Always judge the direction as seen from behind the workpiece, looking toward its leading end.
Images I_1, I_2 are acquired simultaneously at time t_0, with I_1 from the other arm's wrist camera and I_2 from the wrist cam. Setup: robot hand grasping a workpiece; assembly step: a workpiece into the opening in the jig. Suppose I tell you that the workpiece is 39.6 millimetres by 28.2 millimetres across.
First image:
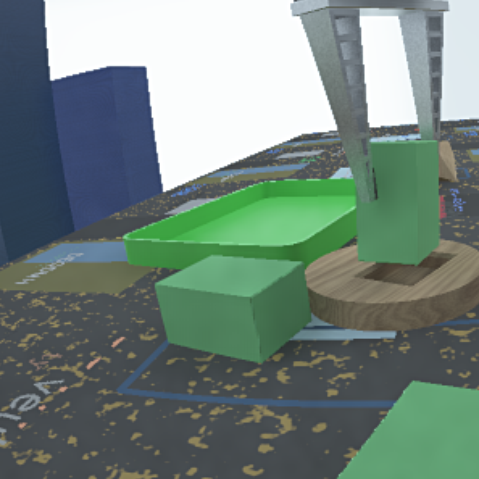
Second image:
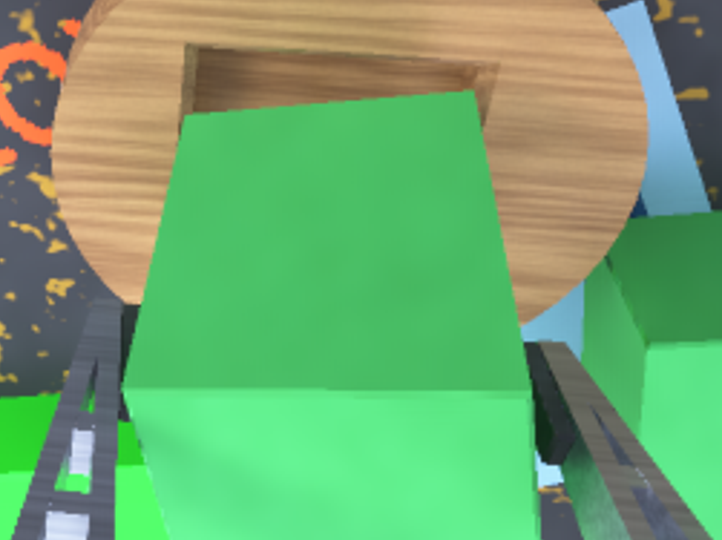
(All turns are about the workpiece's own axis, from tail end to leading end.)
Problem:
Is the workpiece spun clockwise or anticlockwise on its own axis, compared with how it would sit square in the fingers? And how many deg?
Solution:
18° anticlockwise

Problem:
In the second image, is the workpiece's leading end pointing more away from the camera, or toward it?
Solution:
Away
